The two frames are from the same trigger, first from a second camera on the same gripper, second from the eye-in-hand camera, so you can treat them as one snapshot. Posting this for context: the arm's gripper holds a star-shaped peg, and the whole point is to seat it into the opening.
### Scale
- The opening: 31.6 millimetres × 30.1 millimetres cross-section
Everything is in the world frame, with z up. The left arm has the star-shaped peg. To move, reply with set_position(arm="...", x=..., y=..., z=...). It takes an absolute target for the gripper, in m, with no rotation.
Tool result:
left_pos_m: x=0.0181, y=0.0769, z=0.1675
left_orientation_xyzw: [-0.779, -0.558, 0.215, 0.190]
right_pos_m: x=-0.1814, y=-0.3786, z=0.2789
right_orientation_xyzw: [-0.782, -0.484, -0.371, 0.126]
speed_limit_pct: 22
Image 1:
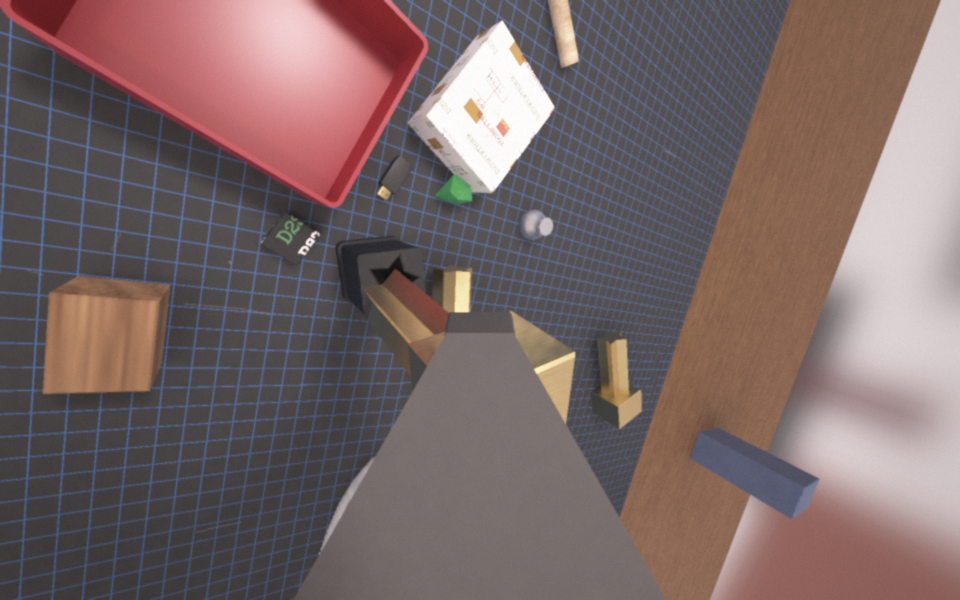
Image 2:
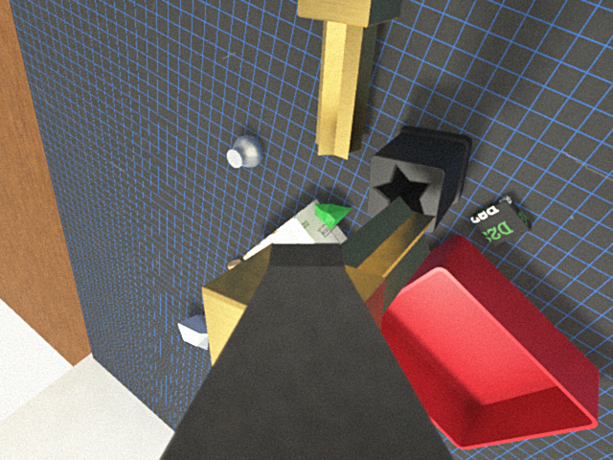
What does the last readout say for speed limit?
22%

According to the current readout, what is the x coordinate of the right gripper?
-0.1814 m

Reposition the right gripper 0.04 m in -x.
set_position(arm="right", x=-0.2214, y=-0.3786, z=0.2789)
